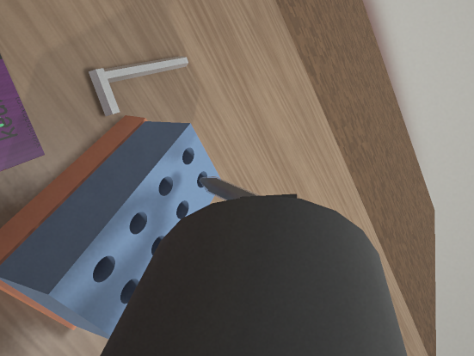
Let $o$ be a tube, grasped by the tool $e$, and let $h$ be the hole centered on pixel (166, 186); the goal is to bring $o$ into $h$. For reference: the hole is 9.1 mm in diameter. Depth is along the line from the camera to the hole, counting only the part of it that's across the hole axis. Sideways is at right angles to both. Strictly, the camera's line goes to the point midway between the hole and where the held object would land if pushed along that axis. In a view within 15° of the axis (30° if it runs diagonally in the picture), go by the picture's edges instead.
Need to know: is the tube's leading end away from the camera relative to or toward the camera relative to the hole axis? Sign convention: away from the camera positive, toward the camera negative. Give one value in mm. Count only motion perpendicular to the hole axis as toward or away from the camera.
8

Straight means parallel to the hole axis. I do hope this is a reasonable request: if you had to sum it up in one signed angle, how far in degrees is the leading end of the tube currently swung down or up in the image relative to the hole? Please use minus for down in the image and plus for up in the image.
+13°

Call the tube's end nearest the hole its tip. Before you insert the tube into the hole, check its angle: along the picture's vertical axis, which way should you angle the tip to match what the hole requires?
Down

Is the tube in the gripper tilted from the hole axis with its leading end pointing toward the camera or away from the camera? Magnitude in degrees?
Away, 1°
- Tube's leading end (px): [200, 179]
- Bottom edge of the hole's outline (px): [163, 196]
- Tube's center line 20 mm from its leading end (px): [232, 193]
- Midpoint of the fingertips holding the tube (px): [295, 218]
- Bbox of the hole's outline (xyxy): [158, 176, 173, 196]

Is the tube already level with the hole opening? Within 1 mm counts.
No
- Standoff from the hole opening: 13 mm
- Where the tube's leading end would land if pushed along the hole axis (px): [179, 176]
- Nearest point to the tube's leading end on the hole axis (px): [188, 189]
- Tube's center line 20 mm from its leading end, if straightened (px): [235, 183]
